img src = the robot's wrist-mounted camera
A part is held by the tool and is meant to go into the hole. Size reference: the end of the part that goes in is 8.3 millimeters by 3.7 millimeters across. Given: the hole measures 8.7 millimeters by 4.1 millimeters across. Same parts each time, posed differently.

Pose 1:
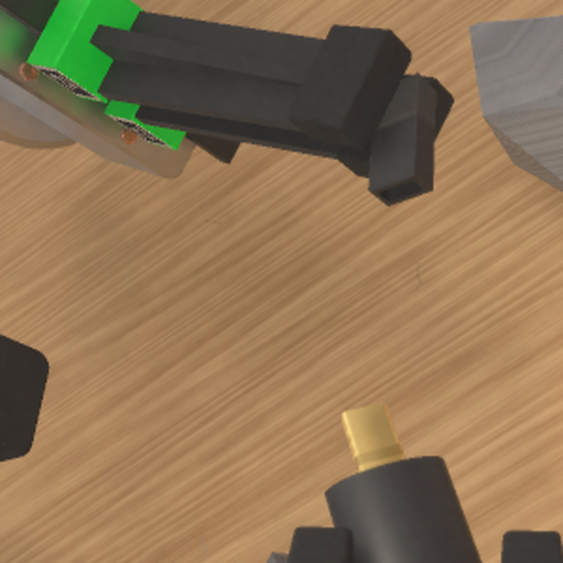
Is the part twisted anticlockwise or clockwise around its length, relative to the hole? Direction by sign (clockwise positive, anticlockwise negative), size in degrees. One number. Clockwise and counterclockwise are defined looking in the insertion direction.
39
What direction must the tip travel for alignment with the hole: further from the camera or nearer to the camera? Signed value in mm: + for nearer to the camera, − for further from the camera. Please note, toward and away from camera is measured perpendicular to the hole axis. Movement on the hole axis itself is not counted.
-2
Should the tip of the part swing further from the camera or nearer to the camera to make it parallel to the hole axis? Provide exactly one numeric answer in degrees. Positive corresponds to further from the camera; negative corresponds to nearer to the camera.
-9
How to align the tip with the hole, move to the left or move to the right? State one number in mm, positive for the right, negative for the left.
5

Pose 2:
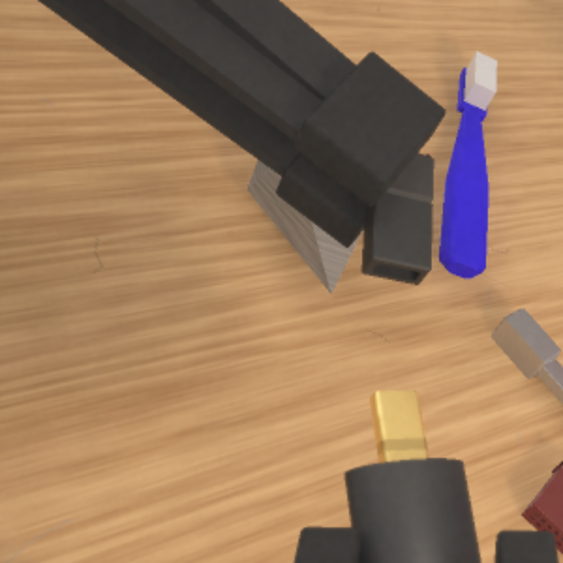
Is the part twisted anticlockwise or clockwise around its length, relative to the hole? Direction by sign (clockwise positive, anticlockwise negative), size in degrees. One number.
2
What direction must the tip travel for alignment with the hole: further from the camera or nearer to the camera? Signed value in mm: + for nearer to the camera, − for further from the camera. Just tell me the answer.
-2
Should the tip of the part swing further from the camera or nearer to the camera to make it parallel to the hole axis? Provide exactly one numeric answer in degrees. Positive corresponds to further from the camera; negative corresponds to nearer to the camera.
2
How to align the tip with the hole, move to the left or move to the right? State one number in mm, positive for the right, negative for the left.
0
